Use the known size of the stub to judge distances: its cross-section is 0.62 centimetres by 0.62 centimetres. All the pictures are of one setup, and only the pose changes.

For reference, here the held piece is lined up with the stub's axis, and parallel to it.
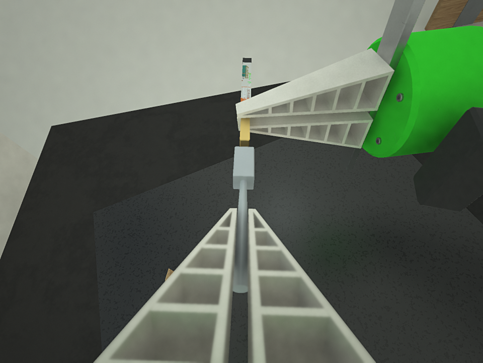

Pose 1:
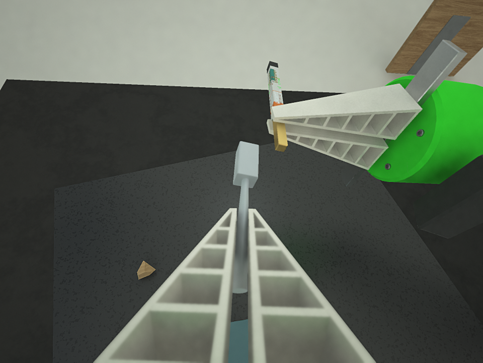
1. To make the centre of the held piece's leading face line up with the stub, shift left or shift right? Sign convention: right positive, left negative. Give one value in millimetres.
20.9
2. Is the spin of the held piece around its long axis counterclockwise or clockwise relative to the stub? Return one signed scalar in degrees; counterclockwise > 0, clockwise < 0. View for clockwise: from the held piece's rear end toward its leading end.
1
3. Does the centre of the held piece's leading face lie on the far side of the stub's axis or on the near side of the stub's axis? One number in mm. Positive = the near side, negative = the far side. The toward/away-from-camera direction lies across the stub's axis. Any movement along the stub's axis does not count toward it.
9.1
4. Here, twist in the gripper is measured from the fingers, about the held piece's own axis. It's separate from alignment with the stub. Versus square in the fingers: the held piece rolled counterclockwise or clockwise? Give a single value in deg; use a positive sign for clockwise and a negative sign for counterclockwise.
13
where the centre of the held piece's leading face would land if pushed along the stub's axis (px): [247, 139]
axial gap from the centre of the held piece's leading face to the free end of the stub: 8.6 mm

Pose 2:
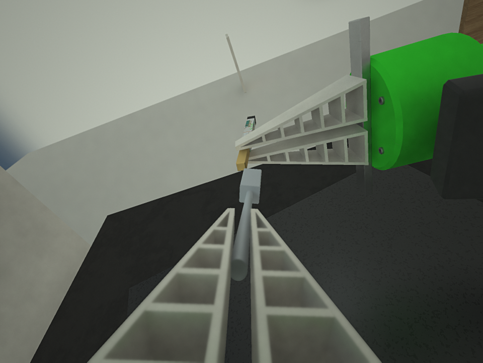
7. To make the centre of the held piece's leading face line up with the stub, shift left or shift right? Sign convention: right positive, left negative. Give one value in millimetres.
-8.3
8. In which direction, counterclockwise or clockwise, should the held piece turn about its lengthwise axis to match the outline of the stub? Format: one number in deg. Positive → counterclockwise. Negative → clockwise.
13
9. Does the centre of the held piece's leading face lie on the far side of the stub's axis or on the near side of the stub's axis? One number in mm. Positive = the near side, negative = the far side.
-2.4
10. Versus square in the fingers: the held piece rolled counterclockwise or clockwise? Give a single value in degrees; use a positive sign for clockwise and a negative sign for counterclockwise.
1
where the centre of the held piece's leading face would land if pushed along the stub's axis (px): [252, 172]
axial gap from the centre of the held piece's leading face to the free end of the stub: 6.2 mm
